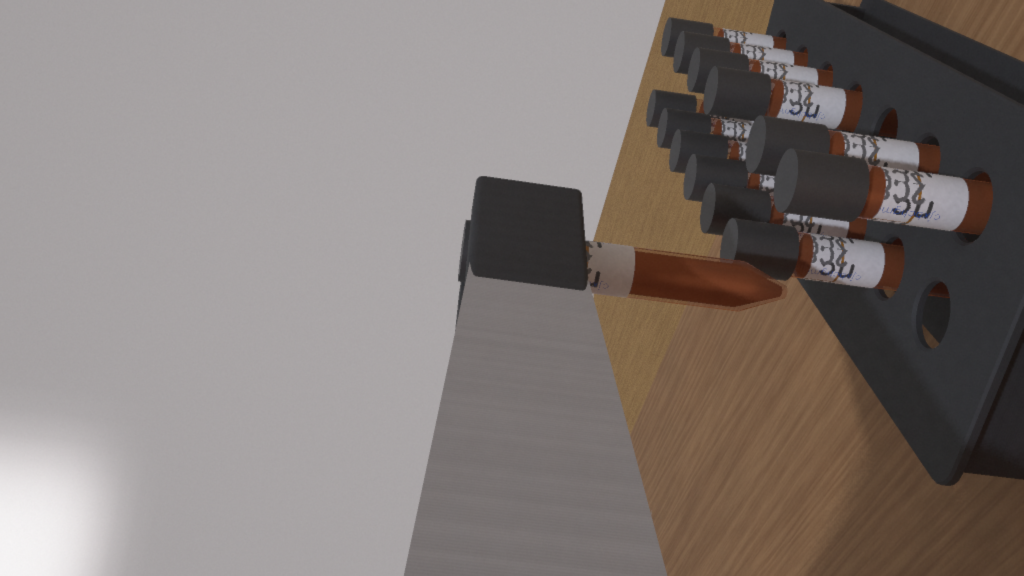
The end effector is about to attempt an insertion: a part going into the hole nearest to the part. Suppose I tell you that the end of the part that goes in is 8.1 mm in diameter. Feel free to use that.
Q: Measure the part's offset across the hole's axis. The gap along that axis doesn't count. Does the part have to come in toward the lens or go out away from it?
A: in
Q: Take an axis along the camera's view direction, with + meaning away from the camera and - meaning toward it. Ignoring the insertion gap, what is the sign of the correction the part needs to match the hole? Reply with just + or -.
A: -
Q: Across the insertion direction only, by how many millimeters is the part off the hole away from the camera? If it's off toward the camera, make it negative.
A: +1 mm
